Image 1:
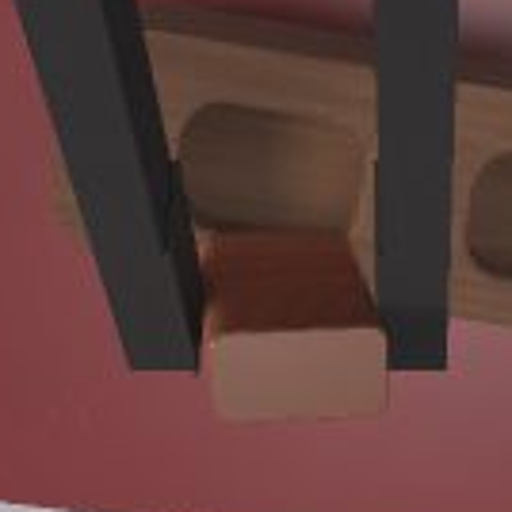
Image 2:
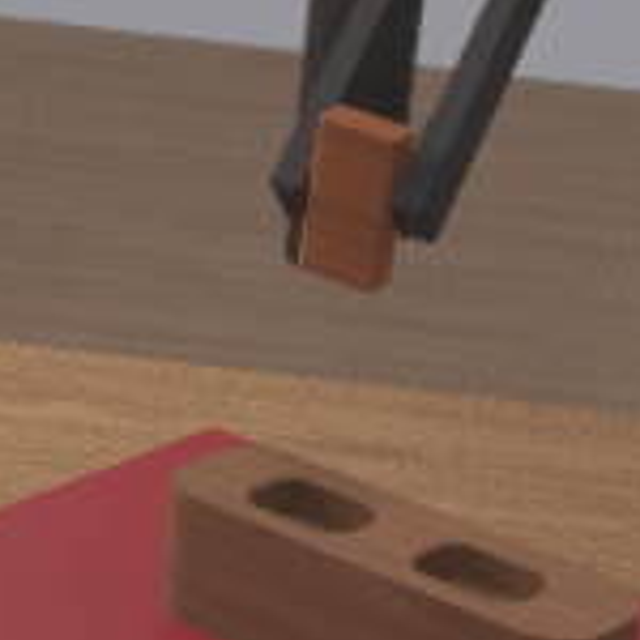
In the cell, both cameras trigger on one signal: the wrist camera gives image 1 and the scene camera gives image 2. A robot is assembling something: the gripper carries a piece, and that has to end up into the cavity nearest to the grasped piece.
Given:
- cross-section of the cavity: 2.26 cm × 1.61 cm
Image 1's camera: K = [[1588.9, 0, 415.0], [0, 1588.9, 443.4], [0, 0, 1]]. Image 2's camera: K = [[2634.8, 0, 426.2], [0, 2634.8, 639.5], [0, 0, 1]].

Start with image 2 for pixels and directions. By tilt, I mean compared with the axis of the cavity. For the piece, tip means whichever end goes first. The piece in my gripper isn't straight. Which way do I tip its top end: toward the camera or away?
Away from the camera.

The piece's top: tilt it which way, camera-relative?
Away from the camera.

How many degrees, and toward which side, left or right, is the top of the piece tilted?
3 degrees, right

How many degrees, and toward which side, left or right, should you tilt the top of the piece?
3 degrees, left

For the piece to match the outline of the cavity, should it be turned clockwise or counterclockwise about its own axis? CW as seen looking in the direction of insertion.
Clockwise

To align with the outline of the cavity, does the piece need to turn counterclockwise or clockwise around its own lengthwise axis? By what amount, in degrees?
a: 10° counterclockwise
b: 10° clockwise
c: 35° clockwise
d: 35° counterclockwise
b

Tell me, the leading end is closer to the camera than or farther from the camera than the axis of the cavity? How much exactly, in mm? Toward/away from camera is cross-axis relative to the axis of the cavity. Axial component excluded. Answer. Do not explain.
Farther, 0.4 mm

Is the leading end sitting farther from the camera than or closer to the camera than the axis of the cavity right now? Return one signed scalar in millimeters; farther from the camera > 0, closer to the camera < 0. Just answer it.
0.4

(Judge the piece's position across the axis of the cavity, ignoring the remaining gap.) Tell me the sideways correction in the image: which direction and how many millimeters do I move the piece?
Left, 1.3 mm

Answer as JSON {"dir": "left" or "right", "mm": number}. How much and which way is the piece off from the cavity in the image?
{"dir": "right", "mm": 1.3}

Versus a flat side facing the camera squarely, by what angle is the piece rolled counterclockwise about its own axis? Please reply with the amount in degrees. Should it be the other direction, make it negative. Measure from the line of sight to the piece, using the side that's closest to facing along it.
-25
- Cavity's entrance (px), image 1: (273, 178)
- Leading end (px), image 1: (276, 270)
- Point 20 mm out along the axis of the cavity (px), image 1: (270, 220)
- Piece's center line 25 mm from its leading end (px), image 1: (298, 365)
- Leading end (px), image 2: (343, 274)
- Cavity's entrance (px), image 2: (314, 504)
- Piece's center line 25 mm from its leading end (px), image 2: (366, 134)
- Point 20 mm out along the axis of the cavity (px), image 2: (324, 398)
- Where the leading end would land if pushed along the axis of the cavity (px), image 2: (321, 504)
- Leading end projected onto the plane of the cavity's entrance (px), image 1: (280, 171)
